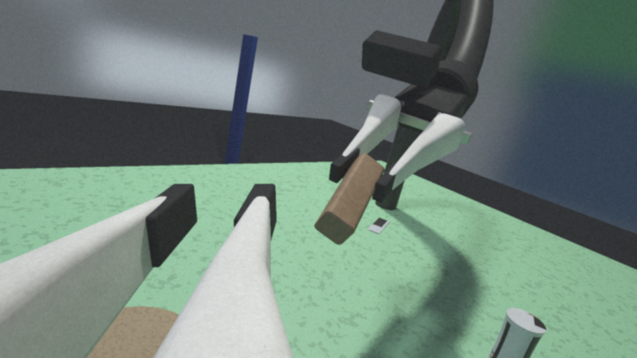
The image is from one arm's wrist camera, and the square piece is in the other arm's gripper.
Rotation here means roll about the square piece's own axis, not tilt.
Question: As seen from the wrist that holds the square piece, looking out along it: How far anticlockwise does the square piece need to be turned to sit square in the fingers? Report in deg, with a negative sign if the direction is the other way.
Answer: -25
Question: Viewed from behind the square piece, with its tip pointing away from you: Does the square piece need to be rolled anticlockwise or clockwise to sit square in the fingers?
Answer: clockwise
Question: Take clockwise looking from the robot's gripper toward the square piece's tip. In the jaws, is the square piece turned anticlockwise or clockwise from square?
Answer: anticlockwise
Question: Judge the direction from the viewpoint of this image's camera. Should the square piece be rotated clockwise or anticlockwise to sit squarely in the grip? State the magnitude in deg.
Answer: anticlockwise, 25°
